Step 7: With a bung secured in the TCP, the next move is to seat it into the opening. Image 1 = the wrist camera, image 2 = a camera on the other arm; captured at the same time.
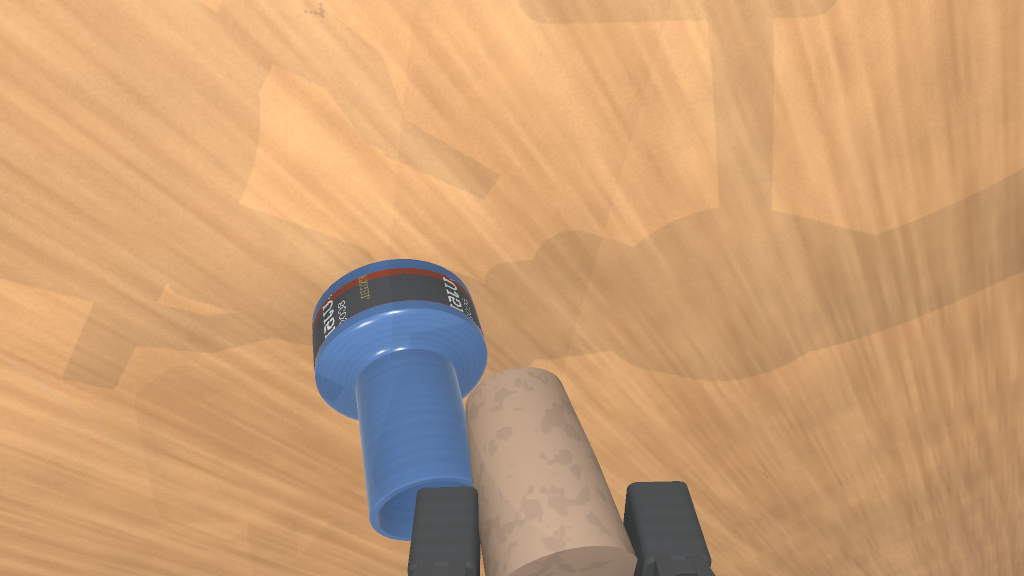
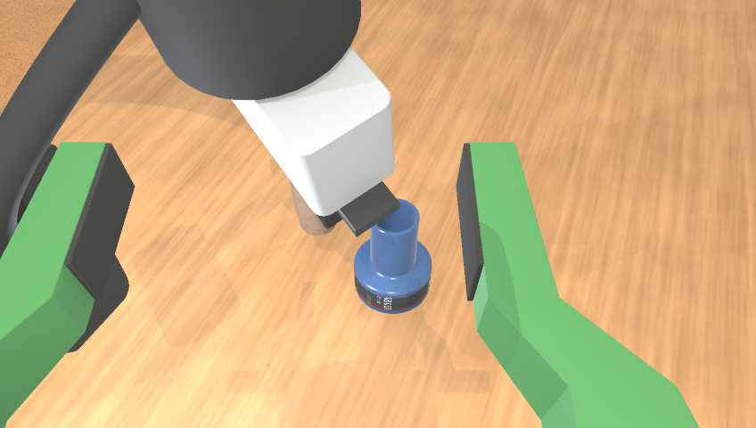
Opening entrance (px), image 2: (394, 215)
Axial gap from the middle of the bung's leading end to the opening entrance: 2 mm

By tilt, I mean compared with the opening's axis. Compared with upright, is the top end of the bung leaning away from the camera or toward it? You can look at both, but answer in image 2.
toward

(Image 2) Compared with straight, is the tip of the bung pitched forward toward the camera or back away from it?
The tip is pitched back away from the camera.
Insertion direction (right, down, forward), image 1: [-0.25, -0.67, 0.70]
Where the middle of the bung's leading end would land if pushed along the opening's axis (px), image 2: (318, 223)
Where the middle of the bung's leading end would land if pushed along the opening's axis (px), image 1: (512, 394)
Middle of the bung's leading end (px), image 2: (318, 221)
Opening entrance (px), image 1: (429, 510)
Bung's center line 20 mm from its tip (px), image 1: (538, 487)
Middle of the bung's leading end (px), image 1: (515, 401)

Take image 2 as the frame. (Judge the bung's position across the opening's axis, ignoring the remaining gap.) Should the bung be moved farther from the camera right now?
Yes

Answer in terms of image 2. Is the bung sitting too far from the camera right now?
No

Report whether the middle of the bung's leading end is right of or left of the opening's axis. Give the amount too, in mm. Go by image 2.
Left, 43 mm

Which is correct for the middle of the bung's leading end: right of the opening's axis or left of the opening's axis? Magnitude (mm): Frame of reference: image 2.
Left, 43 mm
